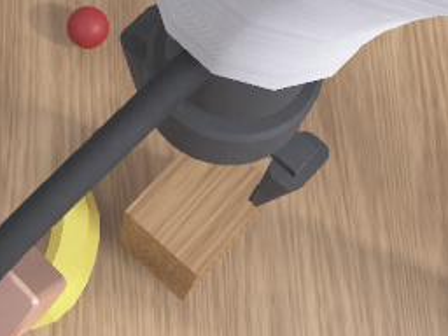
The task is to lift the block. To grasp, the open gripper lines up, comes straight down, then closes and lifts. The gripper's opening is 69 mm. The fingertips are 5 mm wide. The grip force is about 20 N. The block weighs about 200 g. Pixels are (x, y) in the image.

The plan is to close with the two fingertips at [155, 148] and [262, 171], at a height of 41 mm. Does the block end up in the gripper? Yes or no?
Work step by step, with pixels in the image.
Way in: clear.
The fingers overlap it by 41 mm from their tips.
They meet a corner or a slope.
That's too steep for friction to hold.
Answer: No
